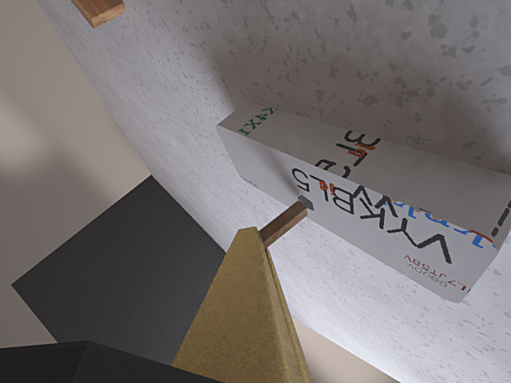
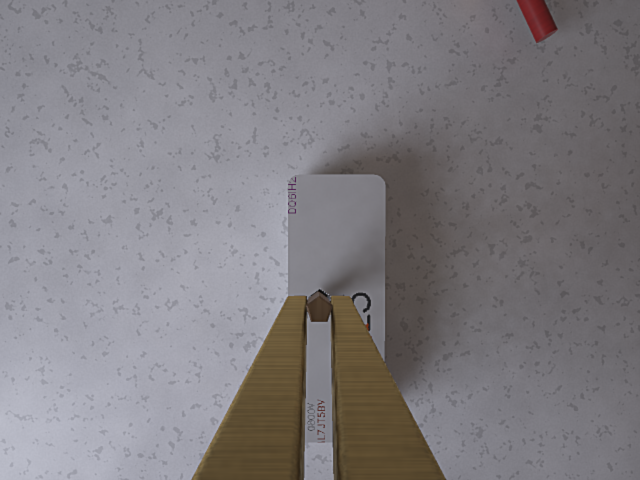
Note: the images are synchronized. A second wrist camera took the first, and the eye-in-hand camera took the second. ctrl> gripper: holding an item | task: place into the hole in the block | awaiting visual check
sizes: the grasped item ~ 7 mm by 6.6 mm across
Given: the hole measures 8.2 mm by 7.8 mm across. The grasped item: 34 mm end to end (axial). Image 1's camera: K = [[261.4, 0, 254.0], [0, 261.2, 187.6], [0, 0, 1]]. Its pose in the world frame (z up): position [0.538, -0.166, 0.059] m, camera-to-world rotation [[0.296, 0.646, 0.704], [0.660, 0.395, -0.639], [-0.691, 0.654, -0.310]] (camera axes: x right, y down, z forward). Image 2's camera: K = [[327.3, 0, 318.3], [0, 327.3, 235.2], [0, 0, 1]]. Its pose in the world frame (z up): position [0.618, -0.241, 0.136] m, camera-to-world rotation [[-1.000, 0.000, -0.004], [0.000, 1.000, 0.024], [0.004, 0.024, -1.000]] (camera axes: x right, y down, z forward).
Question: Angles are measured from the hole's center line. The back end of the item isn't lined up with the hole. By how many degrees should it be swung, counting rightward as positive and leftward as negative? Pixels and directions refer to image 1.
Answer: +8°
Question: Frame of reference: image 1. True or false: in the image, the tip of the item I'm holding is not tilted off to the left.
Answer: True
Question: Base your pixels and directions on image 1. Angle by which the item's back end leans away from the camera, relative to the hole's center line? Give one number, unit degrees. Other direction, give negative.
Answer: +4
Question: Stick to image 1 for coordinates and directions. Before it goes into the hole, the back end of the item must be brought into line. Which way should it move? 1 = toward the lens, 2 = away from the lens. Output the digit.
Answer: 1
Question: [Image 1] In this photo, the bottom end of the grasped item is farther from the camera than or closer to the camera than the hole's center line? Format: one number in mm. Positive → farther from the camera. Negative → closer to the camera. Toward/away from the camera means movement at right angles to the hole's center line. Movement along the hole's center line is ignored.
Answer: +1
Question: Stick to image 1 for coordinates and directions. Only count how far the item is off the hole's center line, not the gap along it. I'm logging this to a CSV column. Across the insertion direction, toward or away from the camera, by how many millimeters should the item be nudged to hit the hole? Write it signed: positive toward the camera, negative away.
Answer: 1
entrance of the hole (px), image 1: (305,202)
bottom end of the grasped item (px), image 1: (302,206)
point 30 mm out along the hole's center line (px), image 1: (250,261)
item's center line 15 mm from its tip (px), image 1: (271,231)
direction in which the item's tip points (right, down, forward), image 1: [0.79, -0.58, 0.21]
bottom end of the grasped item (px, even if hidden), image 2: (318,301)
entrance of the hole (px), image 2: (319,300)
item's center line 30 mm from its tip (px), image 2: (319,308)
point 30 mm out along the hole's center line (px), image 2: (320,325)
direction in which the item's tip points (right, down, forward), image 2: [-0.01, 0.13, 0.99]
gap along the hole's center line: 2 mm
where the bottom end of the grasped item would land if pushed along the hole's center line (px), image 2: (318,300)
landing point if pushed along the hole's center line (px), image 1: (305,203)
